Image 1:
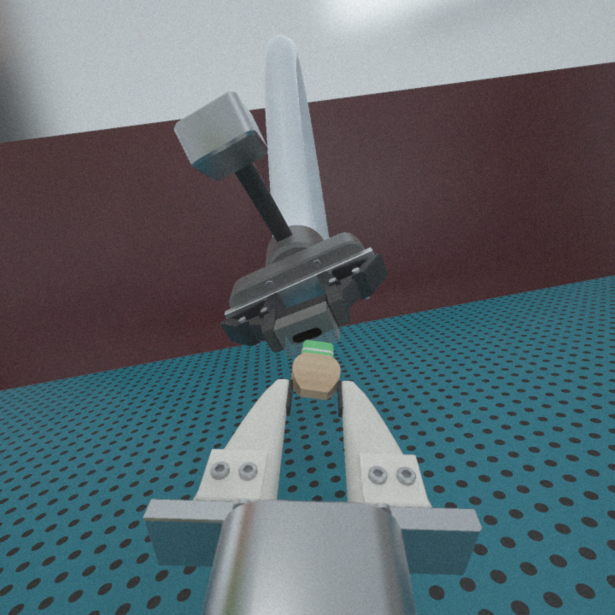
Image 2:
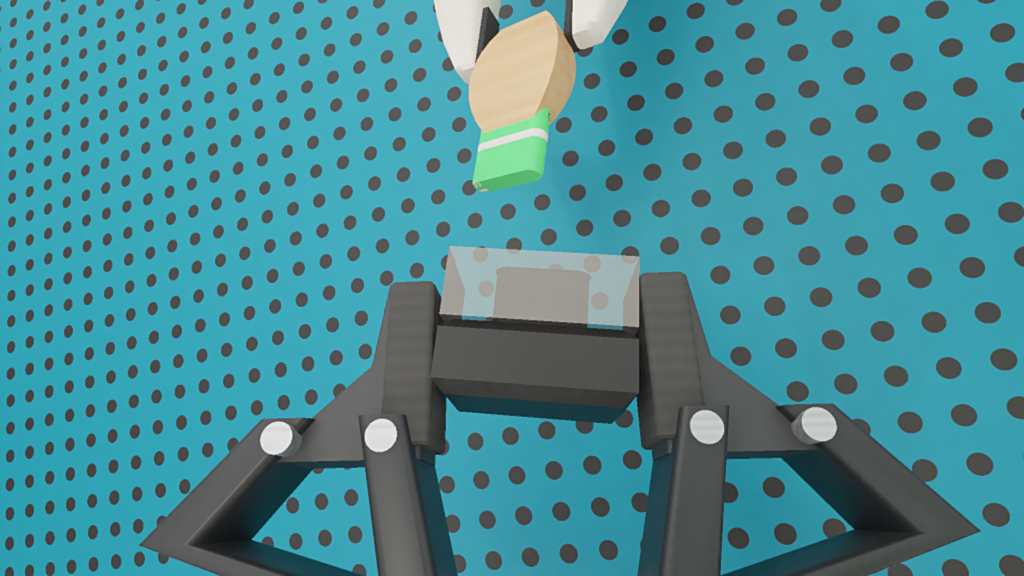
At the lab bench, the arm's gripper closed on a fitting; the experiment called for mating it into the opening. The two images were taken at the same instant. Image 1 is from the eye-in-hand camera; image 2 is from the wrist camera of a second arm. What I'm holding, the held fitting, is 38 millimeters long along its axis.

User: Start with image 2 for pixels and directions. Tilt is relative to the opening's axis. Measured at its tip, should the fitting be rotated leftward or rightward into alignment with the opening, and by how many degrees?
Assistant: Rightward, 2°

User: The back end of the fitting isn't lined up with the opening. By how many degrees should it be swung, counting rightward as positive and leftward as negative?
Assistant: -2°

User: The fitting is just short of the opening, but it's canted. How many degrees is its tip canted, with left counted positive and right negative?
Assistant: +2°

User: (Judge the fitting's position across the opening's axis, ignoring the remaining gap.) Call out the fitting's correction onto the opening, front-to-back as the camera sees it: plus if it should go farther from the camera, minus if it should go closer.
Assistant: +2.0 mm

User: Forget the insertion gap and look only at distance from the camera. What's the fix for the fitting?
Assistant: Move it away from the camera.

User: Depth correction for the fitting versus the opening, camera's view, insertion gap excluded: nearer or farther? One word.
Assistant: farther

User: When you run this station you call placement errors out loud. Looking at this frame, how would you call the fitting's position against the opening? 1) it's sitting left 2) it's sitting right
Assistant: 1

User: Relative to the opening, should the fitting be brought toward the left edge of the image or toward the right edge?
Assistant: It should be brought toward the right edge.

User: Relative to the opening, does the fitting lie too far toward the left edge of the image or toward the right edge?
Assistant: It lies too far toward the left edge.

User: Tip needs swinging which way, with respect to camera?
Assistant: Toward the camera.

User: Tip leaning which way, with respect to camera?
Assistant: Away from the camera.

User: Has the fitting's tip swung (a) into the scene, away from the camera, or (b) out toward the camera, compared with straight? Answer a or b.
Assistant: a
